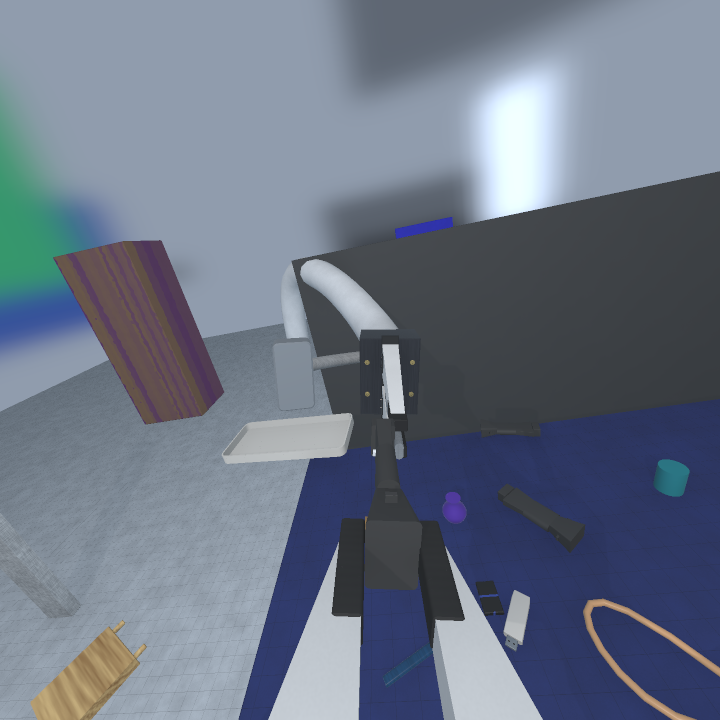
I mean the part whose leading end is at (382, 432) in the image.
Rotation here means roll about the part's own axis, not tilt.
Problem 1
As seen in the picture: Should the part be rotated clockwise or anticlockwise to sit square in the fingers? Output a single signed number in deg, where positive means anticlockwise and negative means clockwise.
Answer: 0
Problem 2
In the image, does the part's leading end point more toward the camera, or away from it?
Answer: Away
